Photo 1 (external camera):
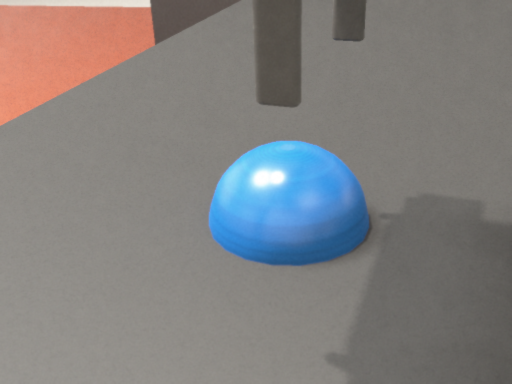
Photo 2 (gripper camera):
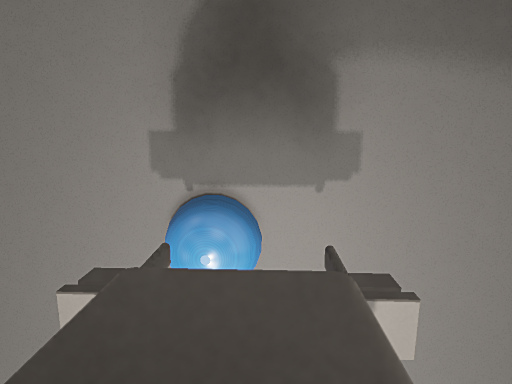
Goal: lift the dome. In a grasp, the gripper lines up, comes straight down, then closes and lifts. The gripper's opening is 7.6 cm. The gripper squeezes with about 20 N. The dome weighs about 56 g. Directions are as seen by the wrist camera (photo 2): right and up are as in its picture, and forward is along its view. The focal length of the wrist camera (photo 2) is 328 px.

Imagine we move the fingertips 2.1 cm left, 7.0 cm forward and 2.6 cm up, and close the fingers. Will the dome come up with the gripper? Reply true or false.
false

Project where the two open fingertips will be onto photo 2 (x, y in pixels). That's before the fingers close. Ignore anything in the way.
(166, 198) and (273, 199)
